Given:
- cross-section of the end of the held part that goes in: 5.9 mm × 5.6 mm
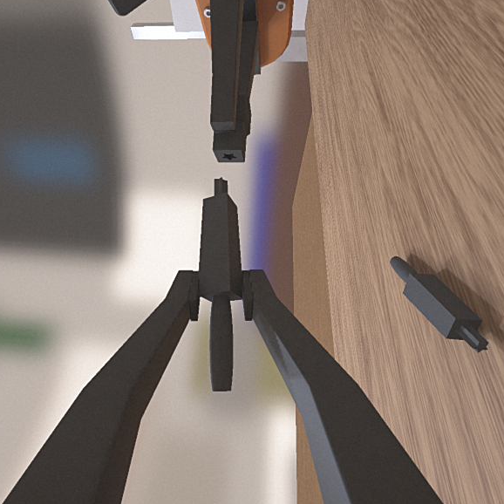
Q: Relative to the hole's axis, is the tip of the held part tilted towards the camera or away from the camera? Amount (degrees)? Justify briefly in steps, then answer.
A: If it were straight, the held part would be seen about 70° from end-on
It's seen about 52° from end-on
Its rear end leans 70 - 52 = 18° towards the camera, so its tip points away from the camera
Answer: Away, 18°
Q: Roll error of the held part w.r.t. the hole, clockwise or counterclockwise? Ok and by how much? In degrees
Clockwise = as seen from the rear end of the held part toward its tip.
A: Can't tell exactly from this view: somewhere between 3° clockwise and 31° counterclockwise. I'd look again from closer, or from another side.
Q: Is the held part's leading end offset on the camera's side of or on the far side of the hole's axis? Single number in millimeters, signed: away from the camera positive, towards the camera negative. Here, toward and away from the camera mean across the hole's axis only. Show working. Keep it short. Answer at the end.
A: Tip at (220, 181), hole at (229, 156)
Gap along the axis ≈ 12.2 mm
Pushed straight in, it lands at (222, 153)
Its miss has a component of 3.1 px towards the camera
Scale that way ≈ 1.04 px/mm
Offset = 3.1 / 1.04 = 3.0 mm
Answer: -3.0
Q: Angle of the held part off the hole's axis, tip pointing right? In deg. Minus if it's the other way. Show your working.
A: Tip at (220, 181)
50 mm back along its center line: (221, 295)
If it were straight, that would be at (212, 299)
The difference has a component of 8.7 px right
At about 2.57 px/mm, that's 8.7 / 2.57 = 3.4 mm
Its rear end leans asin(3.4 / 50) = 4° that way, so its tip points left
Answer: -4
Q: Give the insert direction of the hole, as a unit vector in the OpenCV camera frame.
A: [0.07, -1.00, 0.04]
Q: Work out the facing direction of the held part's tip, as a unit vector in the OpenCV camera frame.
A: [-0.01, -0.94, 0.35]
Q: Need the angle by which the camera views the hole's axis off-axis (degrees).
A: 66°
